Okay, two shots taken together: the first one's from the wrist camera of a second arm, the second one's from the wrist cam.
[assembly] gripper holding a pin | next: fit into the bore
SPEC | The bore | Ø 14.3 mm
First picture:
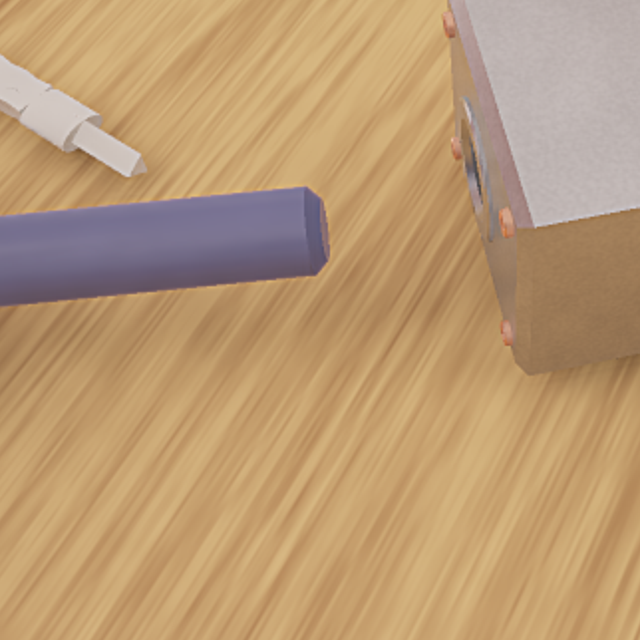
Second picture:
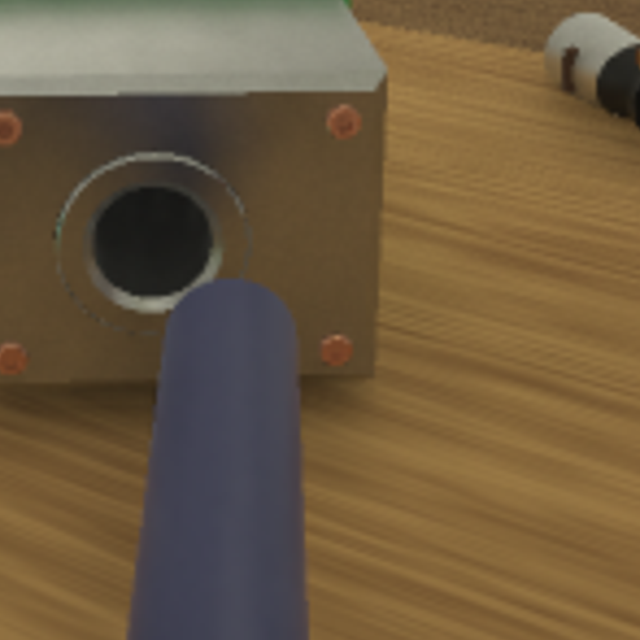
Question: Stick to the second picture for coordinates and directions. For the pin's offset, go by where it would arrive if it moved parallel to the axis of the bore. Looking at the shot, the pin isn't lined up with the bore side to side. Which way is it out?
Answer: Right

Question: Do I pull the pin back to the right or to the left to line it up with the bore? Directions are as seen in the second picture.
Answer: left
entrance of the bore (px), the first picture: (471, 170)
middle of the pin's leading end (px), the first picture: (324, 229)
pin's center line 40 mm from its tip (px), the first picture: (59, 255)
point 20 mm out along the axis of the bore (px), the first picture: (347, 193)
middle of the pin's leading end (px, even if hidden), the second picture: (231, 330)
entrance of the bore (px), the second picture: (153, 247)
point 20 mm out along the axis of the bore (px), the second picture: (163, 320)
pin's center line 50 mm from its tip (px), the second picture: (218, 628)
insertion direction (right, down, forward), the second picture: [-0.07, -0.29, 0.95]
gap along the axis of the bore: 24.4 mm
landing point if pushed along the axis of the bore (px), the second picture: (211, 239)
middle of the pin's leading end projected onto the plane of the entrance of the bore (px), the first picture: (481, 200)

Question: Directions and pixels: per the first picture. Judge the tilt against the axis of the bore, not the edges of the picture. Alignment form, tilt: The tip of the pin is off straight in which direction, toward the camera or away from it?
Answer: The tip is off straight by 5° toward the camera.

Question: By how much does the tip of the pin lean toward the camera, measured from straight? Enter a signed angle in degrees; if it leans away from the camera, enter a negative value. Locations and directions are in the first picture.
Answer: 5°
